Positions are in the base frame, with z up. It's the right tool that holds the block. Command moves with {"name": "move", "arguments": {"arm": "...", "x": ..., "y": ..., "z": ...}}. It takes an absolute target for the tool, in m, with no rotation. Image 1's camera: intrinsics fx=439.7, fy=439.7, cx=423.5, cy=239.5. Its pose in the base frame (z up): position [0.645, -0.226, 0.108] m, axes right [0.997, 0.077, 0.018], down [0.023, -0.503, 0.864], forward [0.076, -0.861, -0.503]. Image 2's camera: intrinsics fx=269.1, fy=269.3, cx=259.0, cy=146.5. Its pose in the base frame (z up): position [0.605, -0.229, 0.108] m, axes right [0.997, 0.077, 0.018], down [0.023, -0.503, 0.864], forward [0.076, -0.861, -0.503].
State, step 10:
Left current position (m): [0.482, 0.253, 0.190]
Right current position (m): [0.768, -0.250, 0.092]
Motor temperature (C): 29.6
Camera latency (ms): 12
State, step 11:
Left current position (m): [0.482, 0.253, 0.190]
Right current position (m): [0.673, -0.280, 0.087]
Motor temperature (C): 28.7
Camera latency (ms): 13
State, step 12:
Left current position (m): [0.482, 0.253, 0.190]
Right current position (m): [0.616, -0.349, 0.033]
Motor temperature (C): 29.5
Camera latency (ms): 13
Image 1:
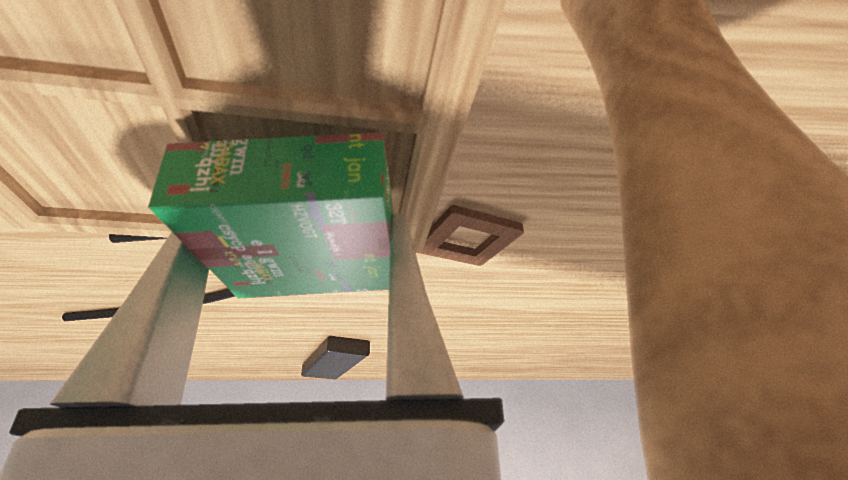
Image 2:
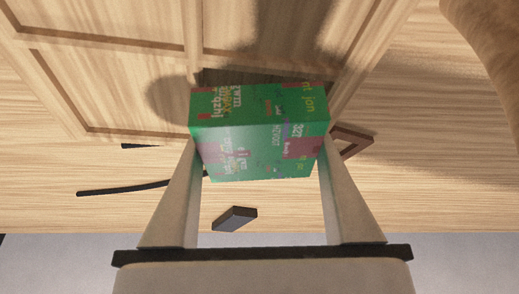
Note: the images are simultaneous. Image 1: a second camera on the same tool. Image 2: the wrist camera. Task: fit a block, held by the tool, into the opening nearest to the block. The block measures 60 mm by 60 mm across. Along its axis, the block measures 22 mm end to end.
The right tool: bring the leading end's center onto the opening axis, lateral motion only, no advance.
{"name": "move", "arguments": {"arm": "right", "x": 0.618, "y": -0.355, "z": 0.033}}

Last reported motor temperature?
29.5 C
